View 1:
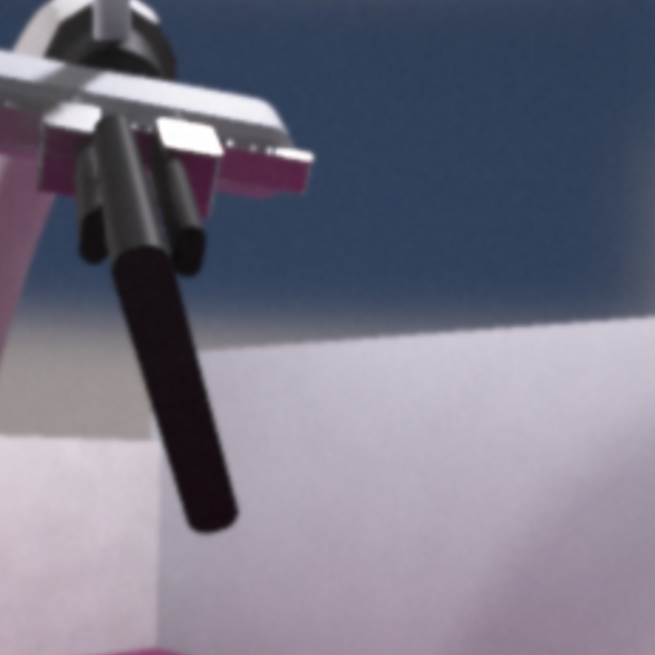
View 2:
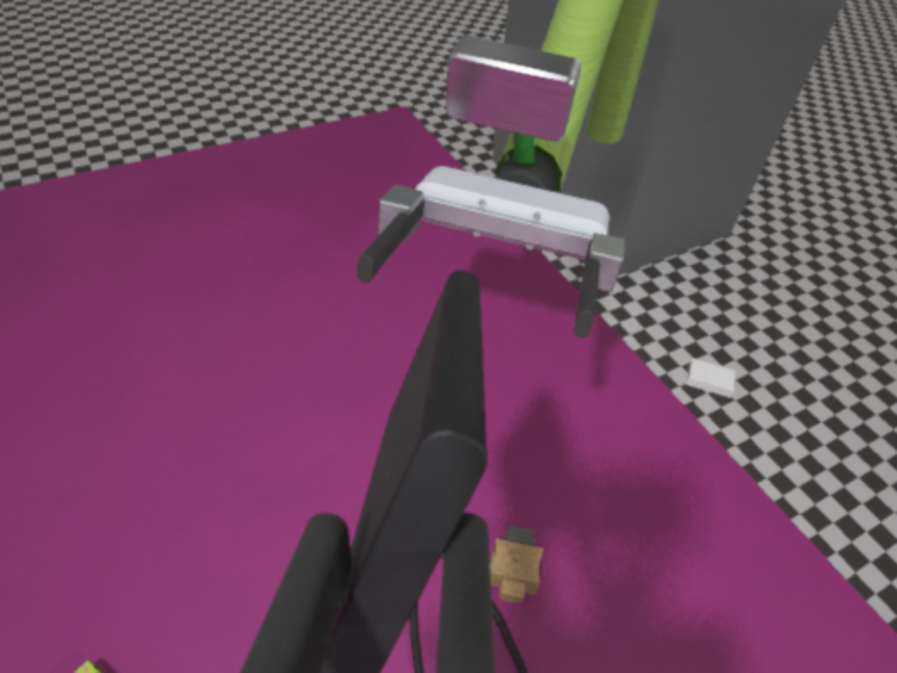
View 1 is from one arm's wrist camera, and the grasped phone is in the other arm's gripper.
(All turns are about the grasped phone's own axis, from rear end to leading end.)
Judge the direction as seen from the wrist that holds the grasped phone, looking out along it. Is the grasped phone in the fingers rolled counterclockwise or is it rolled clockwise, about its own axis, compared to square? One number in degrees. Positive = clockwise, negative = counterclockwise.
+23.6
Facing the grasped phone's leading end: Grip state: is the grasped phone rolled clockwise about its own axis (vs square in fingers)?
No
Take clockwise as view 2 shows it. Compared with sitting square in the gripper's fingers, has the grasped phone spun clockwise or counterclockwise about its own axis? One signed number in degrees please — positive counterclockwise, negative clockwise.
-23.6
